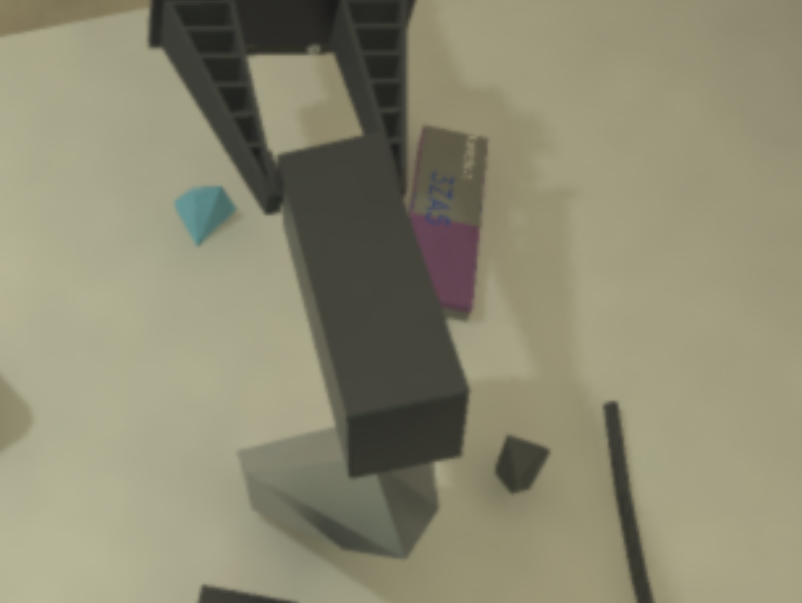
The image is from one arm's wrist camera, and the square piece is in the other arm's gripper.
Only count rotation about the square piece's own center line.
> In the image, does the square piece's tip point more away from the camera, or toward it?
Toward

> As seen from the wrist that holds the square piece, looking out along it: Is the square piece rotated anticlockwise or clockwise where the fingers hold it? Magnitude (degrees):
Clockwise, 14°

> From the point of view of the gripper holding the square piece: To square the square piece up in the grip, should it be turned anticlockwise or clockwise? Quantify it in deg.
Anticlockwise, 14°

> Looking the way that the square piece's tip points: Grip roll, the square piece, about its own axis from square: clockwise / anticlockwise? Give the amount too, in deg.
Clockwise, 14°
